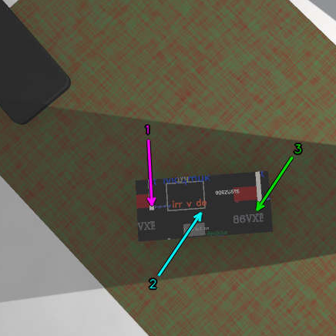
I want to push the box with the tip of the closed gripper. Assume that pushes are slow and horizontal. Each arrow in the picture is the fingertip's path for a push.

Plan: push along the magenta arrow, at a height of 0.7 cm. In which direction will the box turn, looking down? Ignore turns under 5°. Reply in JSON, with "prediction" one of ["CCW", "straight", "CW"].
{"prediction": "CCW"}
